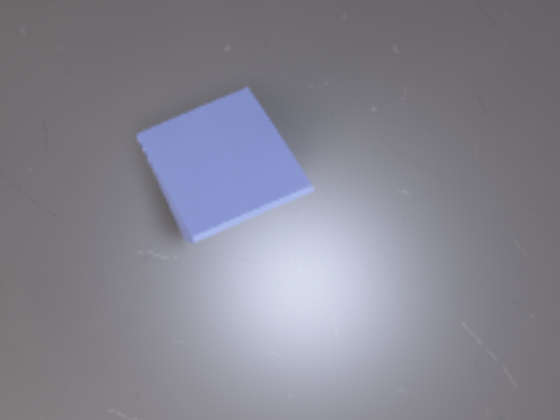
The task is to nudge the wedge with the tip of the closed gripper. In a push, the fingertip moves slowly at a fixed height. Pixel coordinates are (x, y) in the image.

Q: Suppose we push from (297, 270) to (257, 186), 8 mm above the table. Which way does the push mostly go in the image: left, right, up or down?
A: up

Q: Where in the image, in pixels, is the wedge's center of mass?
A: (227, 176)

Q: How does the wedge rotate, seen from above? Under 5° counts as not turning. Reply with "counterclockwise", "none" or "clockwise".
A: counterclockwise
